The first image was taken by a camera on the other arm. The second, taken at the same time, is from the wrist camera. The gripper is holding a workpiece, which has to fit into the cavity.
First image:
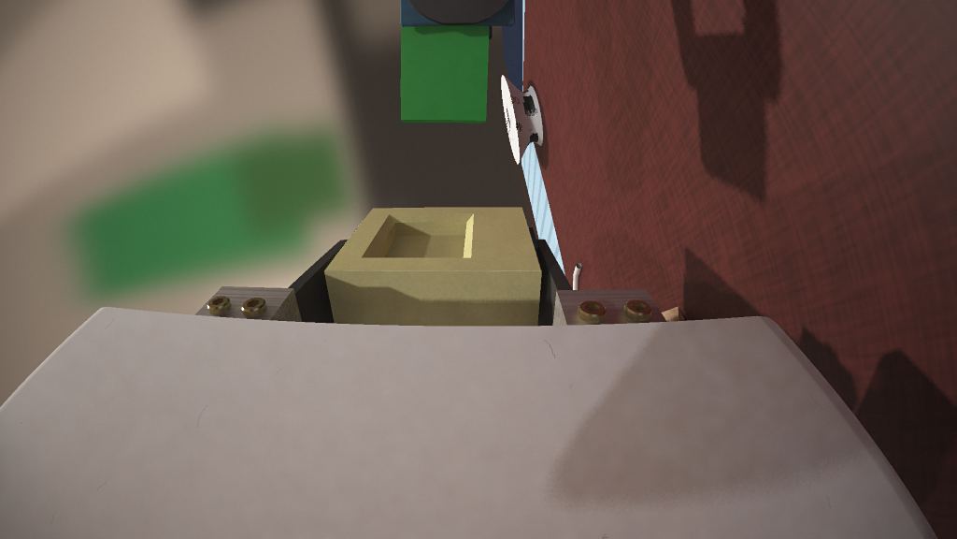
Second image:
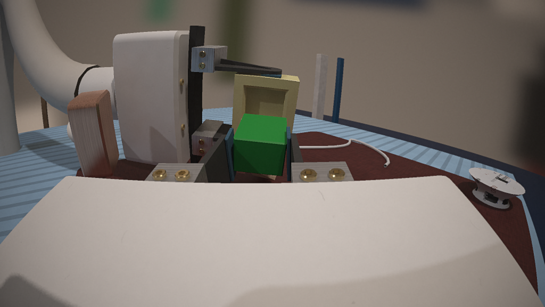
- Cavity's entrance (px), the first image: (424, 232)
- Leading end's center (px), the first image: (447, 117)
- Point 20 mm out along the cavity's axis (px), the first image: (420, 156)
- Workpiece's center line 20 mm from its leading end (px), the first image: (448, 37)
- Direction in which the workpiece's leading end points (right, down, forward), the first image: [-0.03, 0.90, 0.42]
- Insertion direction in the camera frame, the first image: [0.00, 0.91, 0.42]
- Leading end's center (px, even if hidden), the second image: (264, 129)
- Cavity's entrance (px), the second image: (264, 104)
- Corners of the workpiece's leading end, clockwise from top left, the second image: (245, 114), (285, 118), (282, 144), (244, 140)
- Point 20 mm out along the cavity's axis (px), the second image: (262, 113)
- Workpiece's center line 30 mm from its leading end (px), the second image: (259, 154)
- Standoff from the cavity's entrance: 29.5 mm
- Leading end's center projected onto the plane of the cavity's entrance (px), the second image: (266, 113)
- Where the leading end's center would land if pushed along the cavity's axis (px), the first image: (449, 229)
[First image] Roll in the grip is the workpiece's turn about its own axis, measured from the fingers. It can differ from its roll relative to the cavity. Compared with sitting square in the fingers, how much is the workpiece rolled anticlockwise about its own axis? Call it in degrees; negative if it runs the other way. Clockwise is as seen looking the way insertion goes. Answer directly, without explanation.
-7
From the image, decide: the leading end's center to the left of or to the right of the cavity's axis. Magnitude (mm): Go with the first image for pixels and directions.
Right, 6.9 mm
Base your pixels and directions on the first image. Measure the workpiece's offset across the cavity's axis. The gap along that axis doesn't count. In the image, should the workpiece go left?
Yes
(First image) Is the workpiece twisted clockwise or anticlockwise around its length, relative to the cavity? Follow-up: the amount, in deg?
Anticlockwise, 1°
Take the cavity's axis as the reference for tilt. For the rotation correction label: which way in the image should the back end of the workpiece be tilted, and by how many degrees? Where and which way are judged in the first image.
Left, 2°
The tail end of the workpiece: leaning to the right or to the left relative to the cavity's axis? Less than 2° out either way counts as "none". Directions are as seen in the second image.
none
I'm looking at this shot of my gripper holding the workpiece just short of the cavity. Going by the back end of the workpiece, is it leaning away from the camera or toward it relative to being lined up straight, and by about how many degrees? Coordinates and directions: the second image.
Away from the camera, 2°
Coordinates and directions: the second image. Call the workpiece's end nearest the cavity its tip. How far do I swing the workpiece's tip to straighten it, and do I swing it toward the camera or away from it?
2°, away from the camera
